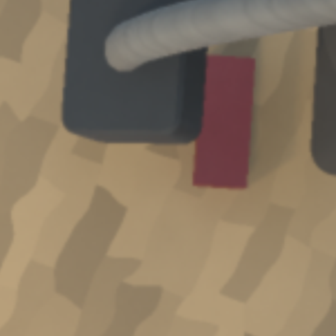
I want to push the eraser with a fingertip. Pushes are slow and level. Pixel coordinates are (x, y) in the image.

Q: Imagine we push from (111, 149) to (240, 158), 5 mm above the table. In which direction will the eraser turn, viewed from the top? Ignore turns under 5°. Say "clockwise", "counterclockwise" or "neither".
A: counterclockwise

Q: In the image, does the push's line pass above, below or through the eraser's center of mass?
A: Below it

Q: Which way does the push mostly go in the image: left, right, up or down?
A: right
